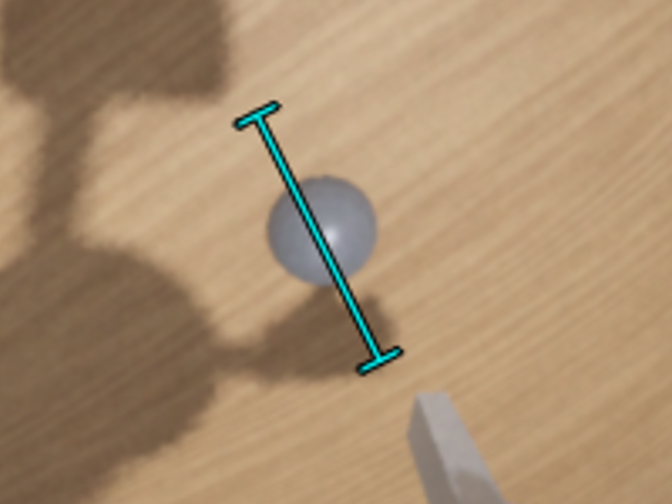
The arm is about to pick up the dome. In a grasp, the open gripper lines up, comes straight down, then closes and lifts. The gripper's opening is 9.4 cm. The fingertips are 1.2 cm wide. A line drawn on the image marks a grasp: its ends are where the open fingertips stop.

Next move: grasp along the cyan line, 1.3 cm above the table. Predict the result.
It slips out of the fingers as they lift.
